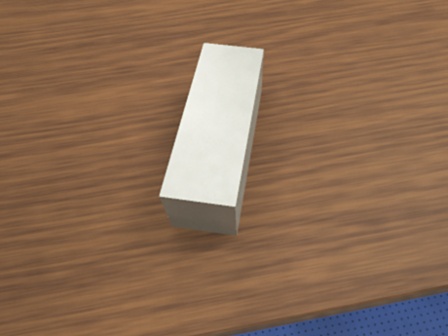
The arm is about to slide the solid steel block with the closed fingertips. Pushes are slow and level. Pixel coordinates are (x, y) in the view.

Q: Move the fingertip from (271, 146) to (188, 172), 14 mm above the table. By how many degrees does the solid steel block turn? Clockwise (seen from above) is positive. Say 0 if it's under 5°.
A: 28

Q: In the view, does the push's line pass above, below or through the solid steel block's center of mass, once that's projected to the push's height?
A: Below it

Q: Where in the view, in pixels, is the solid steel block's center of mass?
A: (219, 134)

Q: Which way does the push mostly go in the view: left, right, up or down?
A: left
